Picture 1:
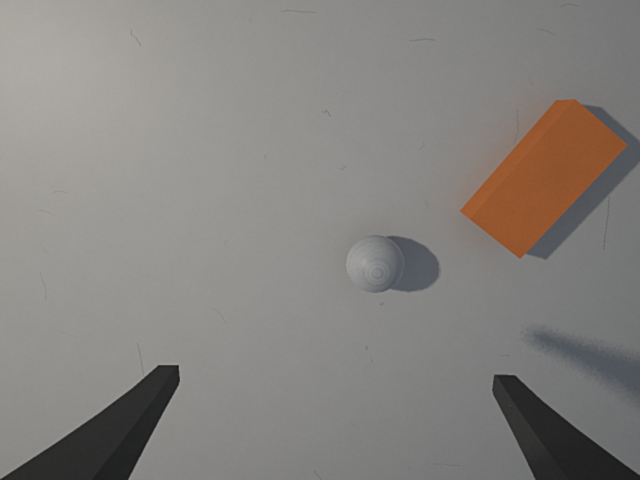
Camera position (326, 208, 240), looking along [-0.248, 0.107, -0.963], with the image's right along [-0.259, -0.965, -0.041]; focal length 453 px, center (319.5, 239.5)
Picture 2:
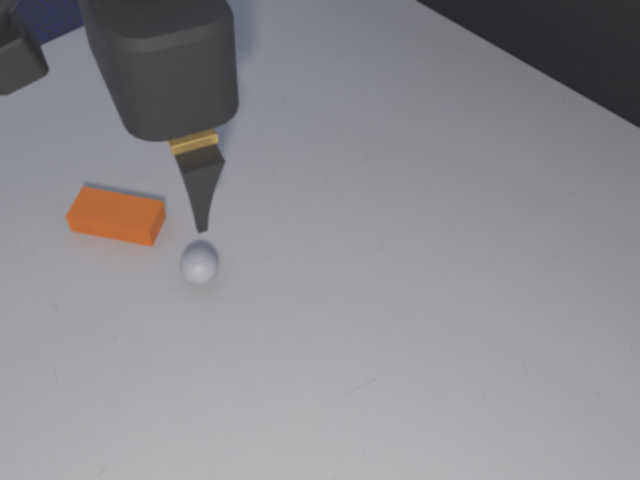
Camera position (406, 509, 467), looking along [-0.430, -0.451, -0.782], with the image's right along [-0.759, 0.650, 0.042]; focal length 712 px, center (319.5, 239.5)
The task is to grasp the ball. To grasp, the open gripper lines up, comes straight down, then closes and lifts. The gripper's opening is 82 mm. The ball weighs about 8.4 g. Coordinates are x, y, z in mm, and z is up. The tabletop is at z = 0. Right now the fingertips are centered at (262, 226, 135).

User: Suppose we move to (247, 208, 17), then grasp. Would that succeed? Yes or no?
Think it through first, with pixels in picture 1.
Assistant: Open fingertips: (298, 265) and (456, 268)
Their height above the table: 17 mm
Way in: clear.
The fingers overlap it by 13 mm from their tips.
Width at the pads: 29 mm
Once gripped, the pads press on it about 10° from head-on.
Weight: about 8.4 g
Center of mass: (375, 263), 1 mm horizontally from the middle of where it's gripped
The pads can hold that.
Answer: Yes

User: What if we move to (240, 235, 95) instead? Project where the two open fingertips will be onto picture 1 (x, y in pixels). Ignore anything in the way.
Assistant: (214, 369) and (440, 375)

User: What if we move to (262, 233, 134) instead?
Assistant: (156, 375) and (463, 385)

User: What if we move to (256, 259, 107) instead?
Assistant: (122, 363) and (367, 370)

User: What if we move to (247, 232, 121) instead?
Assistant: (194, 392) and (465, 400)

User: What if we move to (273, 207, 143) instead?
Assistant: (229, 334) and (579, 344)

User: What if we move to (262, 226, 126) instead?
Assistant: (190, 354) and (481, 362)

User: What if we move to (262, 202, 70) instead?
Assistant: (290, 270) and (499, 274)
